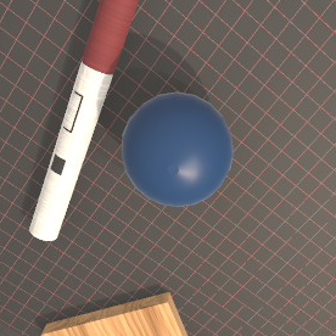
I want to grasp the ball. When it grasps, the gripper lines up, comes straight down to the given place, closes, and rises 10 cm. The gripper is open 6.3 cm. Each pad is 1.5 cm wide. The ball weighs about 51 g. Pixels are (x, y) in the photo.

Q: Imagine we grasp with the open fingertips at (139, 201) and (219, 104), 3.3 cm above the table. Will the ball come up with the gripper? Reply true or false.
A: true
